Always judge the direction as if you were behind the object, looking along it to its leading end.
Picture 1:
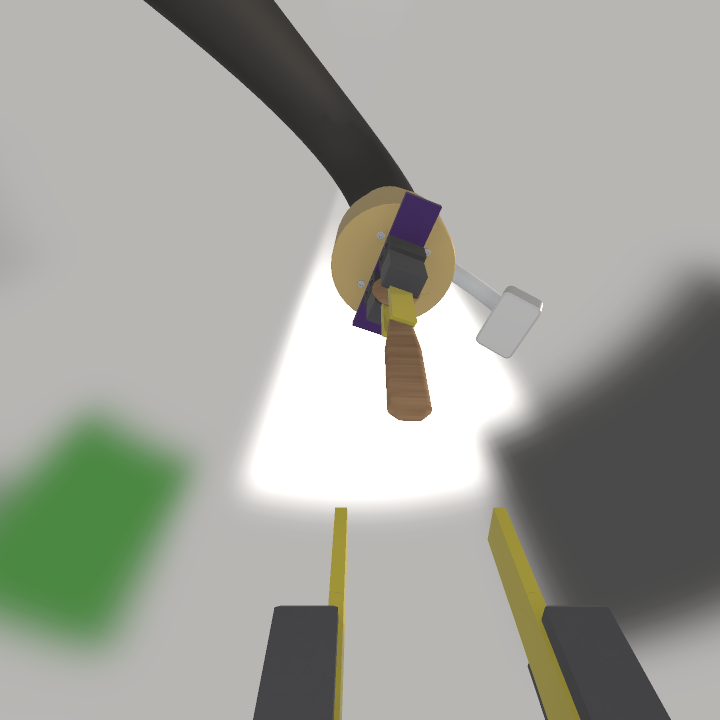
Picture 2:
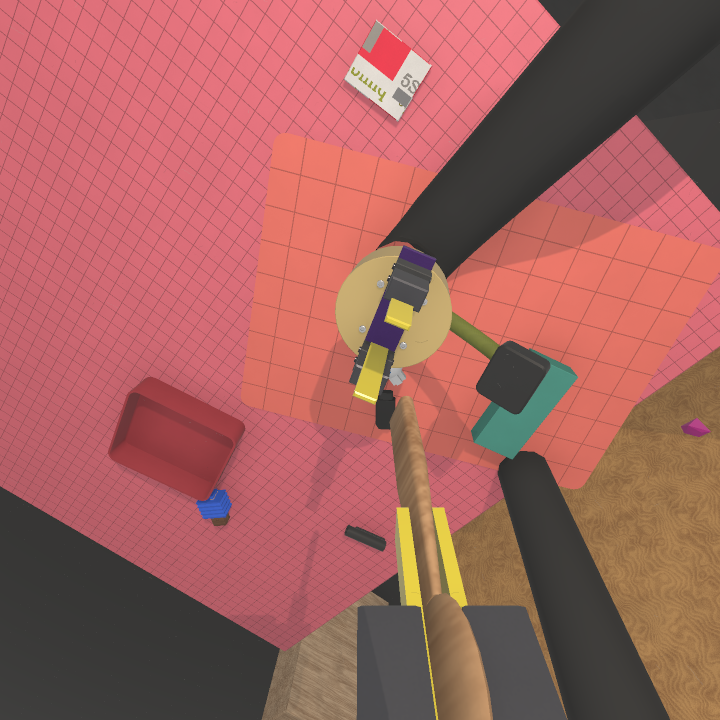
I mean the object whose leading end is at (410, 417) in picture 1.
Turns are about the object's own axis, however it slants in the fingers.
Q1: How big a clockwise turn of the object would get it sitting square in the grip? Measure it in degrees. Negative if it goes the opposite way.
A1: -19

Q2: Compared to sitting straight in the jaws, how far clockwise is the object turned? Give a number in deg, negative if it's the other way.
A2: 19
